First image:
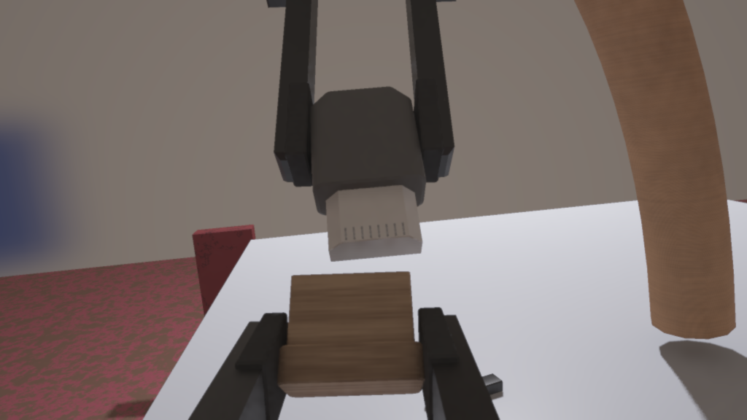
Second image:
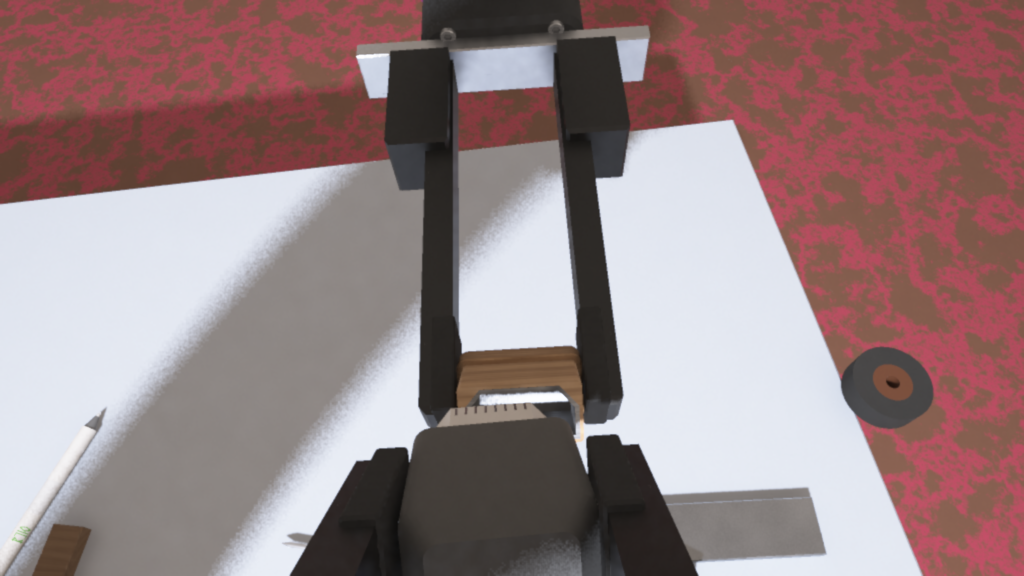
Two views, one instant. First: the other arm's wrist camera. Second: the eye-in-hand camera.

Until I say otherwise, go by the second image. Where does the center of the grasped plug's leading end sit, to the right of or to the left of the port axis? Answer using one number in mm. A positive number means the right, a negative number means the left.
-6
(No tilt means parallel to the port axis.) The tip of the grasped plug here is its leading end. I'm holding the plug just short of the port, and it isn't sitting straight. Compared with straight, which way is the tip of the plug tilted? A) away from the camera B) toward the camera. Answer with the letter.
B
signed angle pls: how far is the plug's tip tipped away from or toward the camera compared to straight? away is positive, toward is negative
-1.6°
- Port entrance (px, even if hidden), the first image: (352, 284)
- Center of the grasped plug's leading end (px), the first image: (375, 249)
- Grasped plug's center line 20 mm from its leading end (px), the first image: (368, 182)
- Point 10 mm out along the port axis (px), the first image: (352, 246)
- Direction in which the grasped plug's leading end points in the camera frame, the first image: [0.09, 0.84, -0.53]
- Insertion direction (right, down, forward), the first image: [0.03, 0.87, -0.50]
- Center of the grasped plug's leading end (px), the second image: (492, 427)
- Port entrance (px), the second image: (520, 415)
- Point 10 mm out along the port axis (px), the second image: (520, 432)
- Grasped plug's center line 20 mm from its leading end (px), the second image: (495, 473)
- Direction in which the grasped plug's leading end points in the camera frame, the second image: [-0.06, -0.21, 0.98]
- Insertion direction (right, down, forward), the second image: [0.01, -0.18, 0.98]
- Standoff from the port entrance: 9 mm
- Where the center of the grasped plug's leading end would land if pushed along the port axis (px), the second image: (493, 412)
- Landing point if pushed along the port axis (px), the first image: (376, 282)
